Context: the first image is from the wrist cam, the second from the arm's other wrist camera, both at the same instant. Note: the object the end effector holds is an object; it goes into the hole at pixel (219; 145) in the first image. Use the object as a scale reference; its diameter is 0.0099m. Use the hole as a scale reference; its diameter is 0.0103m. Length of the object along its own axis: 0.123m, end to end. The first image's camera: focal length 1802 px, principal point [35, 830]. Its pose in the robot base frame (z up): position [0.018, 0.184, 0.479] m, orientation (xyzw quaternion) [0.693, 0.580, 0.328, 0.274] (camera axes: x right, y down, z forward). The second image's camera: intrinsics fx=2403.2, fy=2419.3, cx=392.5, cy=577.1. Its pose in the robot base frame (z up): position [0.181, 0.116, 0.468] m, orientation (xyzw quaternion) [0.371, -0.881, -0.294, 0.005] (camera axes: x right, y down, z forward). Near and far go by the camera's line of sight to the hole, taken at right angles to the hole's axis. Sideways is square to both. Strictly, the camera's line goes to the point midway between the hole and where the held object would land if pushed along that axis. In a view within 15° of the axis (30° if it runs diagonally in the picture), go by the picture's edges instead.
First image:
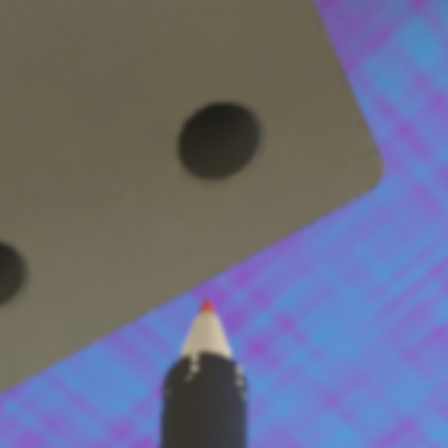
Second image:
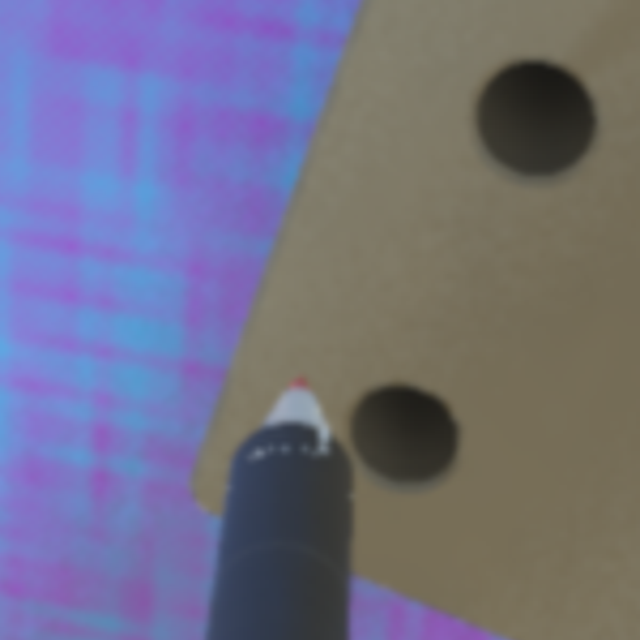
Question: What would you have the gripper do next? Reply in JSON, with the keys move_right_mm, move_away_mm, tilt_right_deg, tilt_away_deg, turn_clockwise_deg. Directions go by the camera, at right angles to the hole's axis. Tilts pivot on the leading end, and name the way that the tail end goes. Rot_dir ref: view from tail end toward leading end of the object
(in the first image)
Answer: {"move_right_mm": 7.9, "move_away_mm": -10.8, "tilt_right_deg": 10, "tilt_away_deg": 9, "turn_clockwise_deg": 0}
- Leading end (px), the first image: [206, 301]
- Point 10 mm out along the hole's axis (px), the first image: [236, 188]
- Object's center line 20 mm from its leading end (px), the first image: [204, 391]
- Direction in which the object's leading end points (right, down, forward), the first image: [0.08, -0.72, 0.69]
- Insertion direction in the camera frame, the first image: [-0.14, -0.76, 0.63]
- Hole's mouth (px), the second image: [402, 438]
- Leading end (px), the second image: [300, 382]
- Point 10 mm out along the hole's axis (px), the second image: [379, 492]
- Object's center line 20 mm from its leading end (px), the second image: [291, 482]
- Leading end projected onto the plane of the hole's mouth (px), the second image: [336, 313]
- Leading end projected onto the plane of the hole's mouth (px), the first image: [186, 241]
